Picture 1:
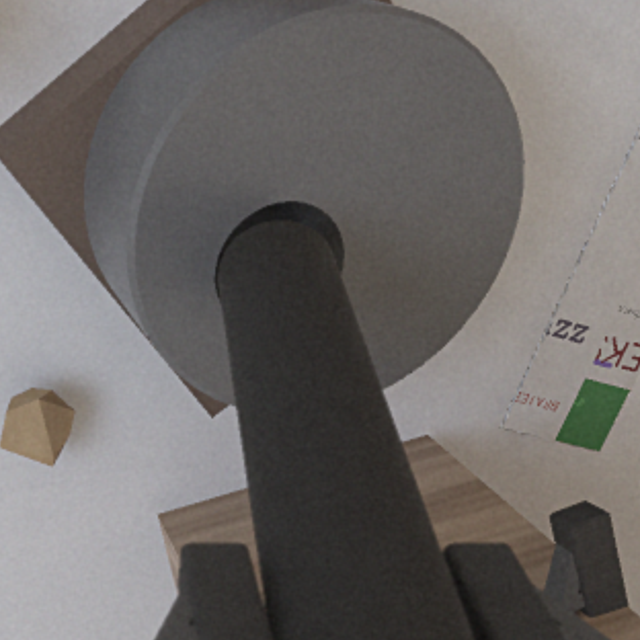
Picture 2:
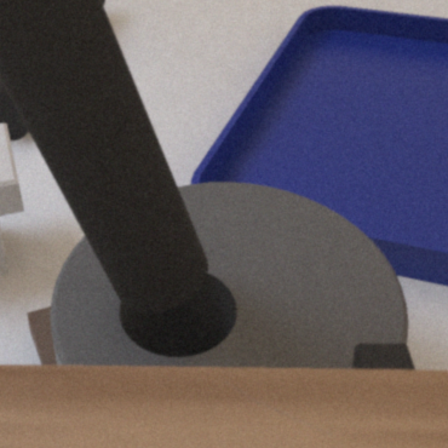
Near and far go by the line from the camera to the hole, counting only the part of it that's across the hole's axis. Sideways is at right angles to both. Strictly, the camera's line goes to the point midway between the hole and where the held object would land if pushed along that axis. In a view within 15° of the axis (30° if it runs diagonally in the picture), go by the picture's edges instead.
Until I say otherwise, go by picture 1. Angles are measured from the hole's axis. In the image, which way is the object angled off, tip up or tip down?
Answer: Tip up

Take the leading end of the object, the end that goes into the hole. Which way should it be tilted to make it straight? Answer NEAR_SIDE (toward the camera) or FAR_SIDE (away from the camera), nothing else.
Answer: NEAR_SIDE

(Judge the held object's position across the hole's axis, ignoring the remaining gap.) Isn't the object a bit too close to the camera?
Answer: Yes

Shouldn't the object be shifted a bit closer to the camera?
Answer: No

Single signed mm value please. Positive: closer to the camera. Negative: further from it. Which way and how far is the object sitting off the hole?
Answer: 4.4
